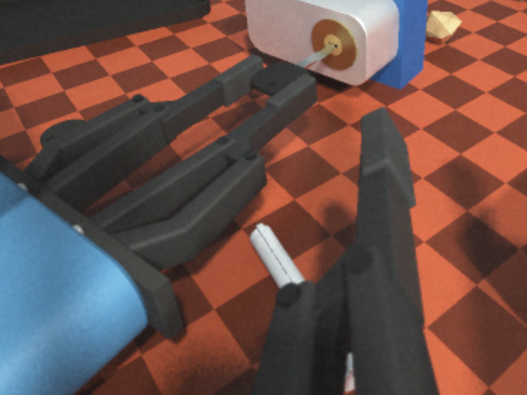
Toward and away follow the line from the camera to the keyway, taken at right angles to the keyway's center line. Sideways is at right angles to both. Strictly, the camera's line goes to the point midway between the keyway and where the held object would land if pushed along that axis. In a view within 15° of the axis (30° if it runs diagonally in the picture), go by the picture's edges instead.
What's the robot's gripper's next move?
It's lined up and straight, so push it straight in.
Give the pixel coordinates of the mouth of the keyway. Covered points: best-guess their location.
(333, 45)
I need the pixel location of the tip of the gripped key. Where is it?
(332, 45)
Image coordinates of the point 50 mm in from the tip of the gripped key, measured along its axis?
(271, 86)
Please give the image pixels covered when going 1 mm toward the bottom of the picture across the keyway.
1.8
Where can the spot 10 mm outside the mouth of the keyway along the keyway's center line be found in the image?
(322, 52)
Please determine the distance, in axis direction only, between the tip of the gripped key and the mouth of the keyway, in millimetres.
0.2 mm
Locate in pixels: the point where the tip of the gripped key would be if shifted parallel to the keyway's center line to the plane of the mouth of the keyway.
(333, 45)
